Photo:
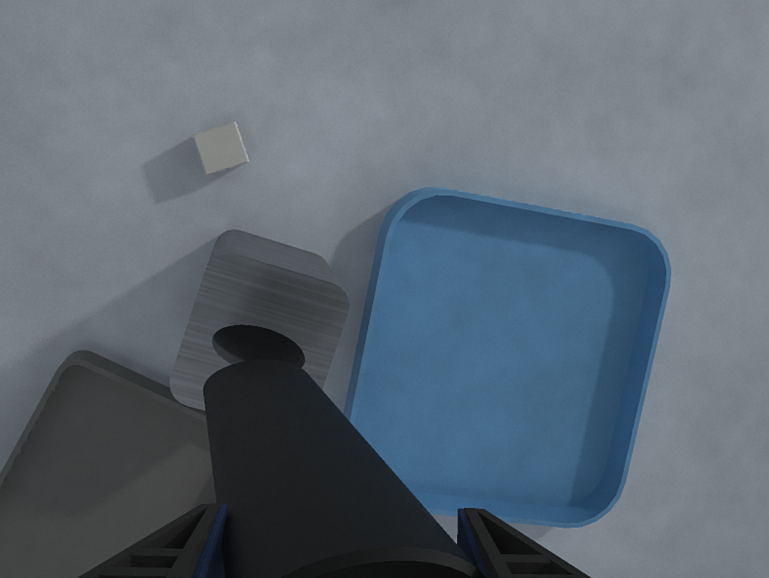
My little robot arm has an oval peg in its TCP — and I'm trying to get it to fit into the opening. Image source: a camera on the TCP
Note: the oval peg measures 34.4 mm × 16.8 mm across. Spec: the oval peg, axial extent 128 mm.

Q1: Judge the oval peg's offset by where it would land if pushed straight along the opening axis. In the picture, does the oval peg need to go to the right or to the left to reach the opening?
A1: It needs to go to the right.

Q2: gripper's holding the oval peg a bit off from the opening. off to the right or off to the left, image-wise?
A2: to the left

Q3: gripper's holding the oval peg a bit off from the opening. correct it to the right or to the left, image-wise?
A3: to the right

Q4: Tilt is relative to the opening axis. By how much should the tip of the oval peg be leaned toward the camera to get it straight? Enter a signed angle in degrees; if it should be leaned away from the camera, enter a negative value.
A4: 8°

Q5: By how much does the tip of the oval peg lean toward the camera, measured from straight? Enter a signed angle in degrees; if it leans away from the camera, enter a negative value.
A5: -8°

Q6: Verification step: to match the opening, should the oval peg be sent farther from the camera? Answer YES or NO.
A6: NO

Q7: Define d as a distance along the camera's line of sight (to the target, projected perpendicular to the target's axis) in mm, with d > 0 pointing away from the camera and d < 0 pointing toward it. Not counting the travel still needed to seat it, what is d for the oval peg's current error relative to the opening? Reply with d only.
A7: 2.6

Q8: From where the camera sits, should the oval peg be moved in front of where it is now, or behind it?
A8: in front

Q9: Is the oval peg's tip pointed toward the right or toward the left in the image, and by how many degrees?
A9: Toward the left, 6°

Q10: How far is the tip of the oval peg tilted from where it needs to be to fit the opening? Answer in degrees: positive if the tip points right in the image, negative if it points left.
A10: -6°

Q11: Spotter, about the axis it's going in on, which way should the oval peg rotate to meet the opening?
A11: Clockwise
